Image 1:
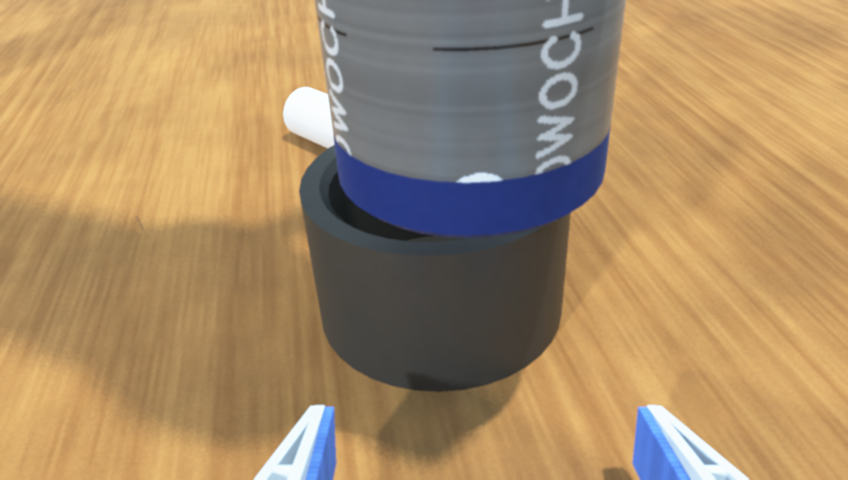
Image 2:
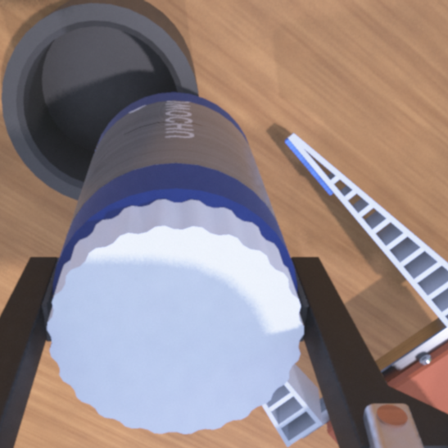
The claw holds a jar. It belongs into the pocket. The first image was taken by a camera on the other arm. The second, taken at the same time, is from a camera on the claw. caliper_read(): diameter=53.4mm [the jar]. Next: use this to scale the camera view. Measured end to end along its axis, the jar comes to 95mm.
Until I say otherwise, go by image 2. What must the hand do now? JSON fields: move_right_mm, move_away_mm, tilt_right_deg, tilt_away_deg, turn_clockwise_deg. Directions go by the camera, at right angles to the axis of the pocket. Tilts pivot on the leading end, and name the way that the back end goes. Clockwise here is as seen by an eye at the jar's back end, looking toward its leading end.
{"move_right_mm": -27.2, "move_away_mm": -10.7, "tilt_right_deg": 0, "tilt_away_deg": 0, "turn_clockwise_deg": 0}

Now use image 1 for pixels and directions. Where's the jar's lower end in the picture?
[469, 169]

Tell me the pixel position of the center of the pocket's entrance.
[435, 175]

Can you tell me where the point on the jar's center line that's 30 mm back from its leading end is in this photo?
[468, 22]

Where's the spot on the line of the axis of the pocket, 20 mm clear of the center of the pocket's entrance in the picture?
[431, 101]

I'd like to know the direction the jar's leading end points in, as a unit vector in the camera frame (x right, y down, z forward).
[0.05, 0.82, 0.57]

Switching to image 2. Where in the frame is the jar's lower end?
[173, 172]

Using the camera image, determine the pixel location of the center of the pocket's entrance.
[101, 113]

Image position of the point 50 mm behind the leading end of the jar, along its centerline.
[174, 239]

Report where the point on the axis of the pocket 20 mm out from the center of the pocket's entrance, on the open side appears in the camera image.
[95, 129]

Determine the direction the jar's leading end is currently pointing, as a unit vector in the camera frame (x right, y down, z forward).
[0.00, -0.53, 0.85]

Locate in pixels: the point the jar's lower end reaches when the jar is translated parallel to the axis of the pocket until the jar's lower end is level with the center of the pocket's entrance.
[172, 156]

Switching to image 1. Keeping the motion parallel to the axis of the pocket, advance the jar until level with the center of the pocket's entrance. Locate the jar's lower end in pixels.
[470, 238]

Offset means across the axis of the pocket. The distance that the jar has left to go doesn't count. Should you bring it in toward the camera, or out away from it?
Out away from it

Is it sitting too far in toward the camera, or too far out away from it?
Too far in toward the camera
